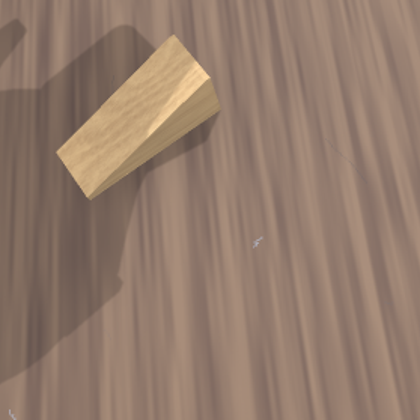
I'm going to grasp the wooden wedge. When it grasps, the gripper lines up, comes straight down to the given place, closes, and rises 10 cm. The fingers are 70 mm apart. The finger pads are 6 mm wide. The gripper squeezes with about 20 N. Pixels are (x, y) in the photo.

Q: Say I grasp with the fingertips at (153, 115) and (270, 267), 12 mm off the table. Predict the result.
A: A finger hits the wooden wedge on the way in.
